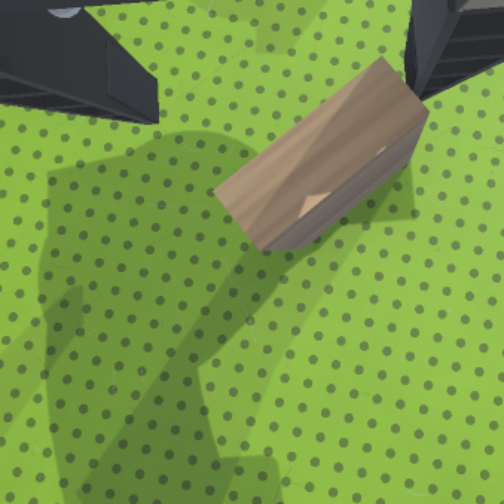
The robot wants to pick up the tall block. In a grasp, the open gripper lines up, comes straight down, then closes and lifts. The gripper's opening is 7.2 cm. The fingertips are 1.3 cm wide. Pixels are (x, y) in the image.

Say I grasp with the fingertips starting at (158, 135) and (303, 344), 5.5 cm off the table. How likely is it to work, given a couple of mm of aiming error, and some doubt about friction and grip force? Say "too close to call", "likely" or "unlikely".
too close to call
